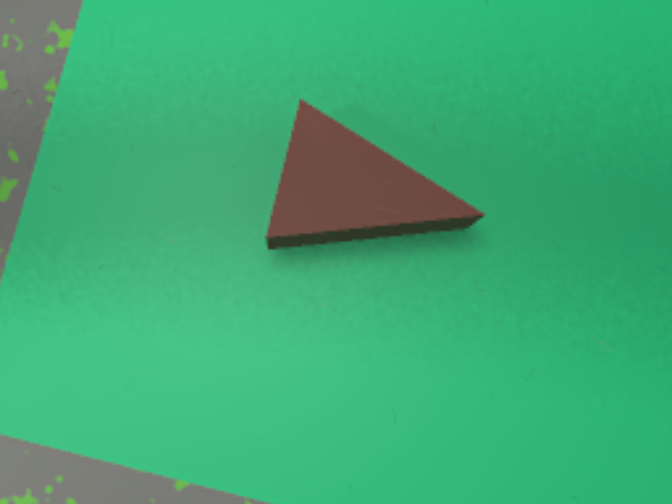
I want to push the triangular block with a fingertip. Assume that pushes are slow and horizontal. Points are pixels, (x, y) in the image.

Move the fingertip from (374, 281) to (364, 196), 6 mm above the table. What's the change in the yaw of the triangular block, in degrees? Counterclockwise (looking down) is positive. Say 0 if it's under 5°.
19
